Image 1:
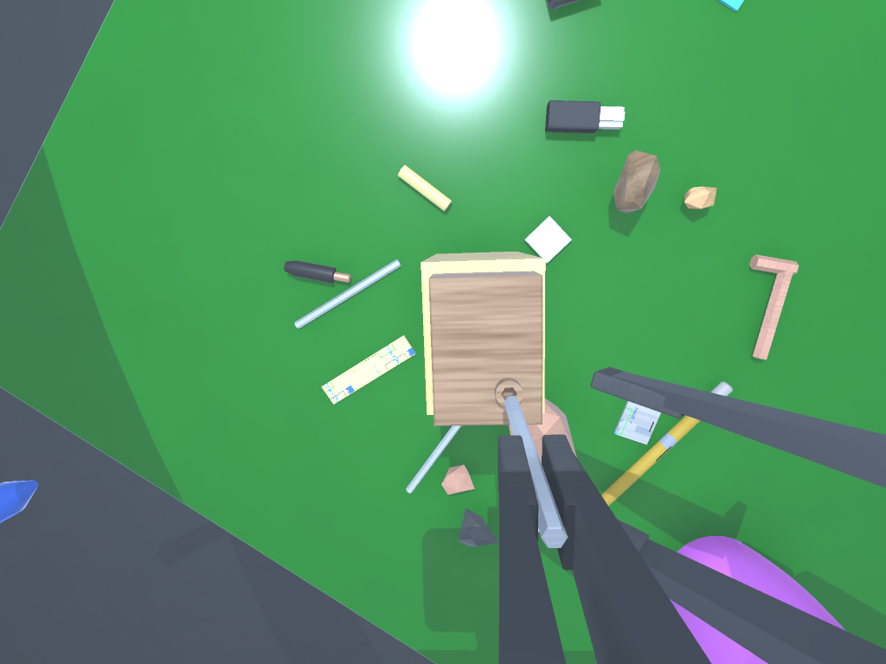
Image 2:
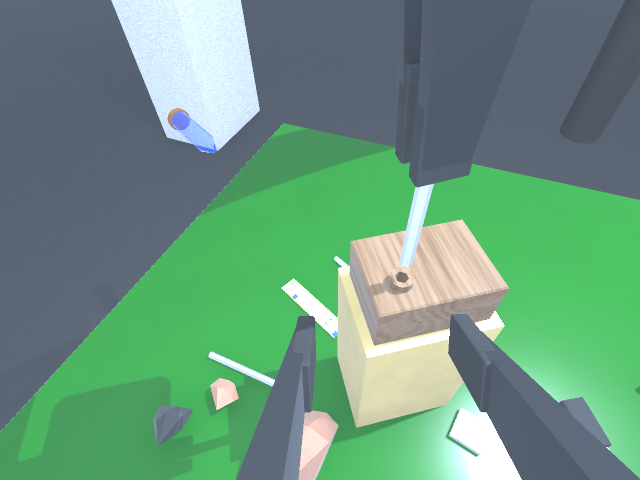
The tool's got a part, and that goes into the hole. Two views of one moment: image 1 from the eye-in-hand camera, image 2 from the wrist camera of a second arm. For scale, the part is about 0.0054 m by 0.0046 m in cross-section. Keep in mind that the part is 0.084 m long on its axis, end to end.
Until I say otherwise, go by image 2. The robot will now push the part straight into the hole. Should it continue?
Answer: Yes. It's lined up and straight, so push it straight in.
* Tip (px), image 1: (511, 402)
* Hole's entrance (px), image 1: (509, 394)
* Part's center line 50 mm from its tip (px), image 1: (530, 462)
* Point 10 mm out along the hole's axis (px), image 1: (511, 402)
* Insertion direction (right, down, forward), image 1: [0.04, -0.18, 0.98]
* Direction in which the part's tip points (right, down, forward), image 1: [0.03, -0.19, 0.98]
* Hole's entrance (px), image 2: (401, 277)
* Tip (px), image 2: (405, 263)
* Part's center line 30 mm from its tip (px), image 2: (418, 211)
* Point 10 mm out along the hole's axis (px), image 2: (405, 263)
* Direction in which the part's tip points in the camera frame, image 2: [0.04, 0.65, 0.76]
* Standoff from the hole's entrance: 10 mm
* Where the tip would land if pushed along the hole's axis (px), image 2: (402, 277)
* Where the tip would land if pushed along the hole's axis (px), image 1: (509, 393)
